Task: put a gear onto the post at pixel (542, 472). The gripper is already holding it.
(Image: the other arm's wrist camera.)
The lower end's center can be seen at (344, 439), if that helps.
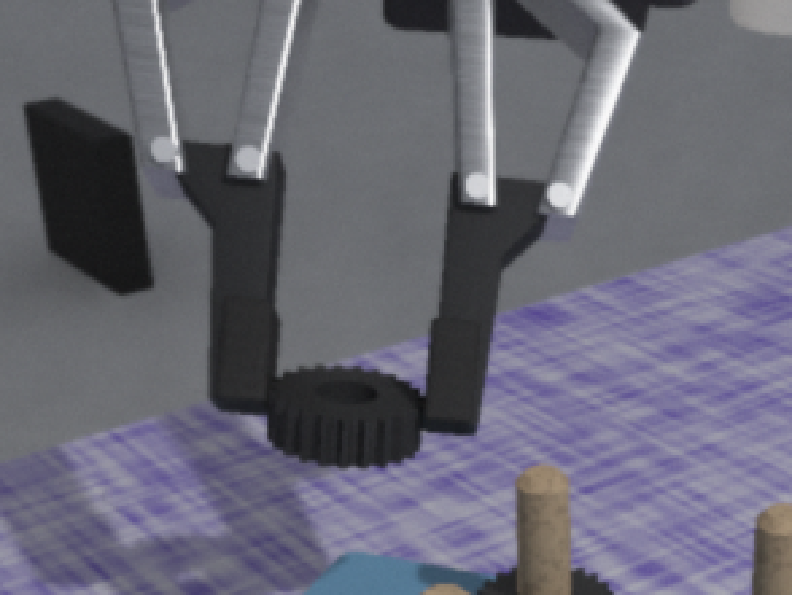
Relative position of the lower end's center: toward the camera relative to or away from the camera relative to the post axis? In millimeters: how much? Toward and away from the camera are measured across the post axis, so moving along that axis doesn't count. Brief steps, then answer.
Lower end at (344, 439), post at (542, 472)
Gap along the axis ≈ 12.3 mm
Pushed straight on, it lands at (349, 497)
Its miss has a component of 16.3 px toward the camera
Scale that way ≈ 2.38 px/mm
Offset = 16.3 / 2.38 = 6.8 mm
So: Toward, 6.8 mm
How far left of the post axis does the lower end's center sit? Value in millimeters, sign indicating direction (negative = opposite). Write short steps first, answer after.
Lower end at (344, 439), post at (542, 472)
Gap along the axis ≈ 12.3 mm
Pushed straight on, it lands at (349, 497)
Its miss has a component of 194.4 px left
Scale that way ≈ 5.15 px/mm
Offset = 194.4 / 5.15 = 37.7 mm
So: 37.7
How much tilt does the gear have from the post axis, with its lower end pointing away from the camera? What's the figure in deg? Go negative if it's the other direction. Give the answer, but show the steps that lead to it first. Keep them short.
If it were straight, the gear would be seen about 64° from end-on
It's seen about 67° from end-on
Its top leans 67 - 64 = 3° away from the camera, so its lower end points toward the camera
So: -3
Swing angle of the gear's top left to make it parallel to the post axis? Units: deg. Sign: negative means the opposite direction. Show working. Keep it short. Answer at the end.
Lower end at (344, 439)
10 mm back along its center line: (347, 388)
If it were straight, that would be at (339, 390)
The difference has a component of 7.2 px right
At about 5.44 px/mm, that's 7.2 / 5.44 = 1.3 mm
Its top leans asin(1.3 / 10) = 7° that way, so its lower end points left
So: 7
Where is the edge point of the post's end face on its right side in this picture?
(559, 471)
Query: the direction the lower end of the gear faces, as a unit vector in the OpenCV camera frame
[-0.12, 0.86, 0.49]
